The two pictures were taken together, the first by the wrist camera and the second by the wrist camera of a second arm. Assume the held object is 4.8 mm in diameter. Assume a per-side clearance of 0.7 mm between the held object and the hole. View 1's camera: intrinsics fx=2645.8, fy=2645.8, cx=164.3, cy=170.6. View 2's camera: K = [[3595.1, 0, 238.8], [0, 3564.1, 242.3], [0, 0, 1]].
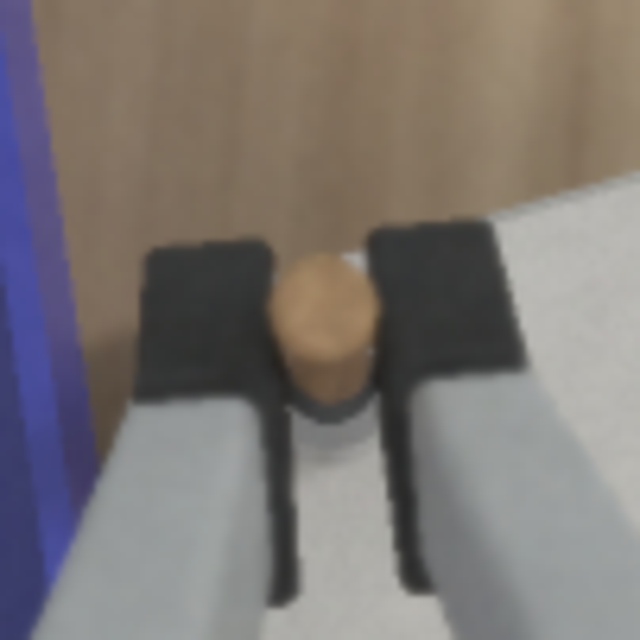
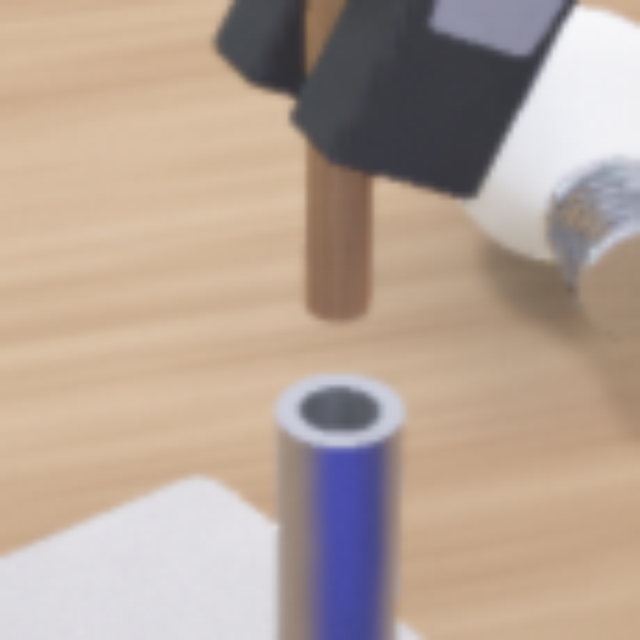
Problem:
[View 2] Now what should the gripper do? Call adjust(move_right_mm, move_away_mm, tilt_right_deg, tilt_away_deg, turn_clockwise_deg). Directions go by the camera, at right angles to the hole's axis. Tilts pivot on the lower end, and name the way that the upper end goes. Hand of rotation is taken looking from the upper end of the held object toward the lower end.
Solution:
adjust(0.3, 0.0, 0, 0, 0)
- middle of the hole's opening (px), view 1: (329, 375)
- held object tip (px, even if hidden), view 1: (329, 362)
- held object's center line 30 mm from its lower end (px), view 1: (325, 322)
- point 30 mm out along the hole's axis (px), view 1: (325, 340)
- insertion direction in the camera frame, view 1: [0.07, 0.14, 0.99]
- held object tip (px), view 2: (337, 309)
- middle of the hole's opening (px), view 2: (339, 410)
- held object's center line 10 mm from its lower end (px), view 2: (339, 189)
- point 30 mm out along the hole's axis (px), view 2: (346, 46)
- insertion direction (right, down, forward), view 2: [0.00, 0.85, 0.52]
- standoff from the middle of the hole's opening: 8.7 mm
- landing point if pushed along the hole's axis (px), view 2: (335, 410)
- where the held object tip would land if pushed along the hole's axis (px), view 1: (330, 371)
